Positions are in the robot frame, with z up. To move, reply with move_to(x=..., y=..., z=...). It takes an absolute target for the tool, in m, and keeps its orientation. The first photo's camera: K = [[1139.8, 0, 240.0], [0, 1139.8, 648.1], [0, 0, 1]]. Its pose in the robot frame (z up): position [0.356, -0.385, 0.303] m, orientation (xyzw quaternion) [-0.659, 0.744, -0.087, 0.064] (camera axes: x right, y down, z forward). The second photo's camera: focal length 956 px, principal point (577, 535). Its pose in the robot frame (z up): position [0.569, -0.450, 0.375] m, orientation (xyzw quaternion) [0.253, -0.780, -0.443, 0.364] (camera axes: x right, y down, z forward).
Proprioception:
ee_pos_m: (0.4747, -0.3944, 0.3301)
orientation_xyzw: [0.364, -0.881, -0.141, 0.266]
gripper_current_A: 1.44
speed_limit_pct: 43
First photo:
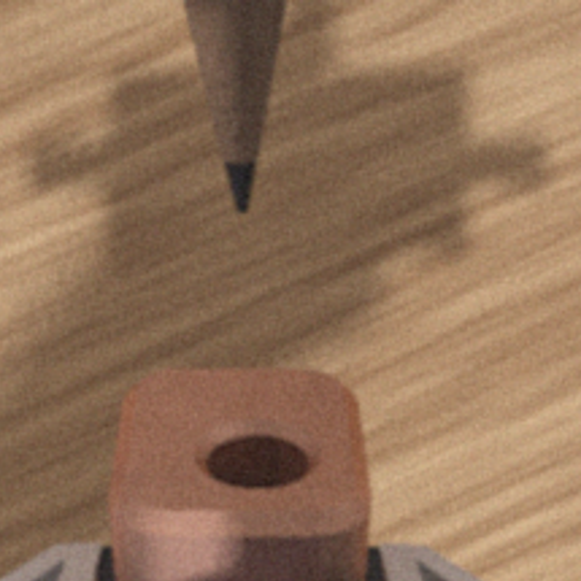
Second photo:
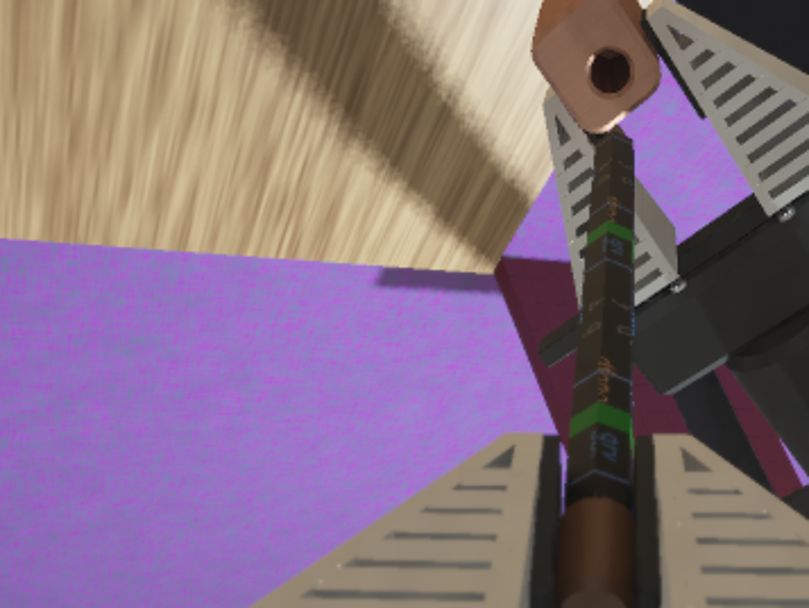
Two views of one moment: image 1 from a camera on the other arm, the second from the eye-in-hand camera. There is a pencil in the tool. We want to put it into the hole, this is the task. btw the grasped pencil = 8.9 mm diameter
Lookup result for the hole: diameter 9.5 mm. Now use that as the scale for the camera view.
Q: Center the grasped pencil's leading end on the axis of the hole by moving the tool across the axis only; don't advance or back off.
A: move_to(x=0.4780, y=-0.3963, z=0.3276)
